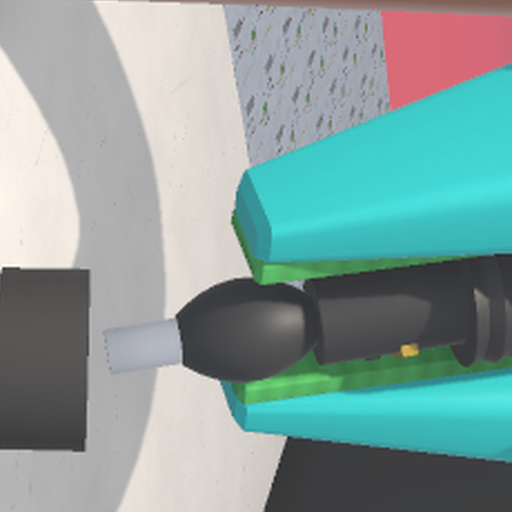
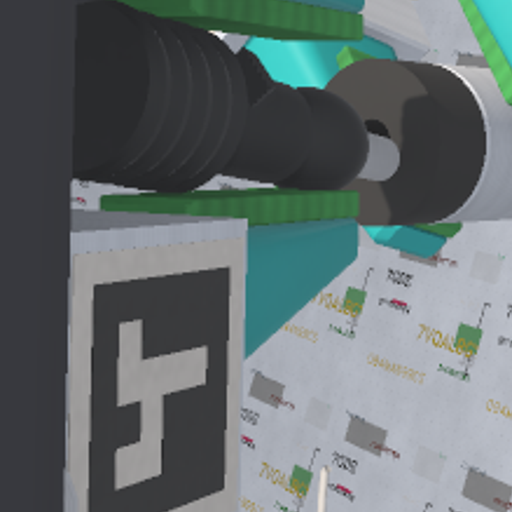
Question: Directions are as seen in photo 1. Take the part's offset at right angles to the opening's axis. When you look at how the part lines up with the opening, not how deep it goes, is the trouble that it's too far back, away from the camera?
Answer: Yes
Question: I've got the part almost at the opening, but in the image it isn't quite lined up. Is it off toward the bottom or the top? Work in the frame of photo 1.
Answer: top
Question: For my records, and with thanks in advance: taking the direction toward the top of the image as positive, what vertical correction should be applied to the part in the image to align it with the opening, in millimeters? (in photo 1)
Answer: -0.7 mm
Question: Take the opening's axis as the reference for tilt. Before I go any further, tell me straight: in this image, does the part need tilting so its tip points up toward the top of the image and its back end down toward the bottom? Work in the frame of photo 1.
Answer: Yes
